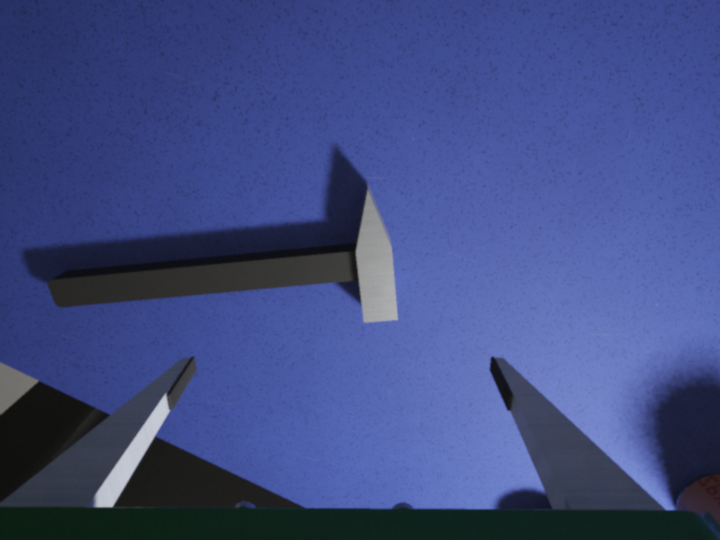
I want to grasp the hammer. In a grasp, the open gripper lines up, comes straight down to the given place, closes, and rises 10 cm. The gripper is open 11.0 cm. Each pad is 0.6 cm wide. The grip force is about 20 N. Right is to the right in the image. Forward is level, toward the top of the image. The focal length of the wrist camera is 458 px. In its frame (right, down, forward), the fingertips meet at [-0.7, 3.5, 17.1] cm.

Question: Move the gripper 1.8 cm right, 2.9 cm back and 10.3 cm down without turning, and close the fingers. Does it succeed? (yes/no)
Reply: yes

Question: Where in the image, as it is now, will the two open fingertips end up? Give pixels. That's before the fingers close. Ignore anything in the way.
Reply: [290, 310] and [471, 310]

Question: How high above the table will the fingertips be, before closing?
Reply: 1.5 cm

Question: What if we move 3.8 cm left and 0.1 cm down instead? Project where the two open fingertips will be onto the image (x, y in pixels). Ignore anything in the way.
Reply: [96, 361] and [387, 360]

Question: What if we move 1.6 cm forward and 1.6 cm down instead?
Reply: [204, 306] and [484, 305]

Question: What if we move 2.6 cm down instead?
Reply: [217, 329] and [474, 328]

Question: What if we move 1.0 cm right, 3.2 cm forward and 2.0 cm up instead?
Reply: [192, 310] and [548, 309]
